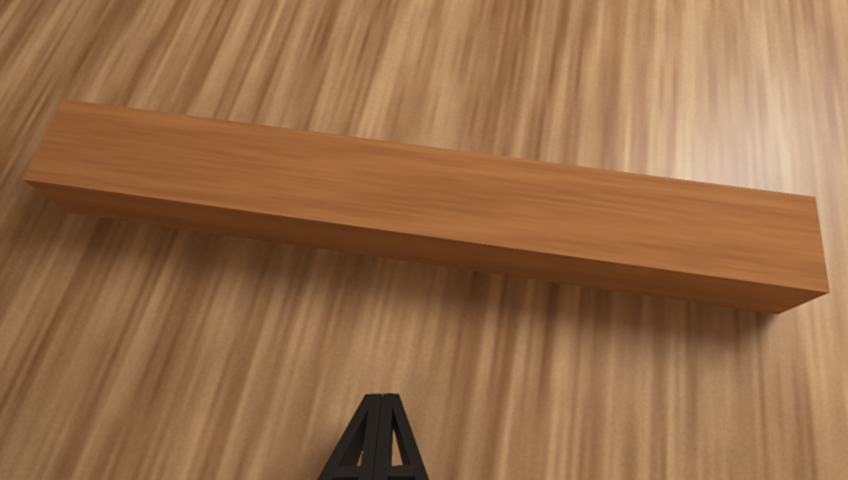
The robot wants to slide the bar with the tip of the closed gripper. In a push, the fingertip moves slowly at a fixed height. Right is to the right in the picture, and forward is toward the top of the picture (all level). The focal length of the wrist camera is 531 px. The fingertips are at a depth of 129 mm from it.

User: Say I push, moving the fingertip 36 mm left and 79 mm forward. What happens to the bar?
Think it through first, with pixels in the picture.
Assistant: The push goes from (382, 402) to (271, 128).
In the picture, it goes mostly up.
The center of mass is at (415, 205).
The push's line passes left of the center of mass.
Pushing up, left of the center of mass, turns it clockwise.
Answer: It slides, and turns clockwise by about 15° (seen from above).

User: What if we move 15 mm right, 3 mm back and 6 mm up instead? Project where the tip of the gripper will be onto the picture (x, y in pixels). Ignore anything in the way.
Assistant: (447, 413)

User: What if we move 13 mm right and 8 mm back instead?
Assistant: (438, 438)

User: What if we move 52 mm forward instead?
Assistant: (388, 210)
